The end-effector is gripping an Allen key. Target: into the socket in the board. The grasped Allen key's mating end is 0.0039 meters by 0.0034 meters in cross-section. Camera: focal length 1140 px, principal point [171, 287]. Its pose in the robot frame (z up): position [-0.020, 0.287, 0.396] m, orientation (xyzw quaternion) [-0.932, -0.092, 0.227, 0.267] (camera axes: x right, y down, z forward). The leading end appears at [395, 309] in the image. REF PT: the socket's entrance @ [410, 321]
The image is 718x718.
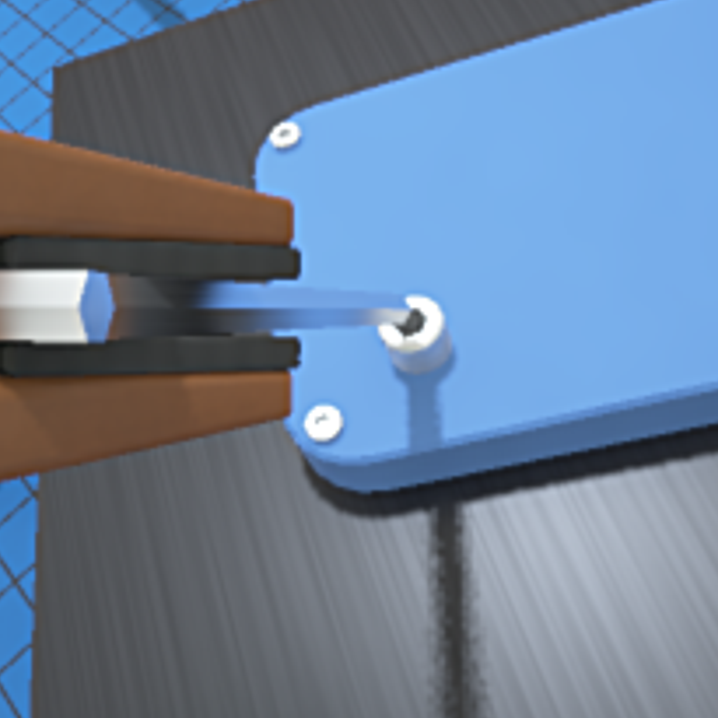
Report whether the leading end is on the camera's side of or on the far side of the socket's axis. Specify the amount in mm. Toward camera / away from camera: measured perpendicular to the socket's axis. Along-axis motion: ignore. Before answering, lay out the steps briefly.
Leading end at [395, 309], socket at [410, 321]
Gap along the axis ≈ 4.9 mm
Pushed straight in, it lands at [405, 331]
Its miss has a component of 7.1 px towards the camera
Scale that way ≈ 7.28 px/mm
Offset = 7.1 / 7.28 = 1.0 mm
So: camera's side, 1.0 mm

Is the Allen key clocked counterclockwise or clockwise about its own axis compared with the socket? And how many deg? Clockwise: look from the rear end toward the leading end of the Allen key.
Can't tell exactly from this view: somewhere between 25 degrees clockwise and 4 degrees counterclockwise. A closer look or another angle would help.

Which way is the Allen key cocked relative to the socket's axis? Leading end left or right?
right

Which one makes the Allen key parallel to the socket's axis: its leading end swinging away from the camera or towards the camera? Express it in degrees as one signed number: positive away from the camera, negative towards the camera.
-30

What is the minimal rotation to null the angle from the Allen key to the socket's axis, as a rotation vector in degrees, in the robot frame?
[-31, -5, 0]

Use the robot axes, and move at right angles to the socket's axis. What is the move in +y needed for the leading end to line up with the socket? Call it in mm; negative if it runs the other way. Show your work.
Move right ≈ 0.9 mm, along [0.86, 0.51, 0.00]
Move away from the camera ≈ 1.0 mm, along [-0.51, 0.86, 0.00]
y: 0.9 × 0.51 + 1.0 × 0.86 = 1.3 mm
So: +1.3

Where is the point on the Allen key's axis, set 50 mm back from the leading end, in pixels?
[245, 307]

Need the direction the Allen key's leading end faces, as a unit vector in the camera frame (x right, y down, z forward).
[0.39, 0.02, 0.92]
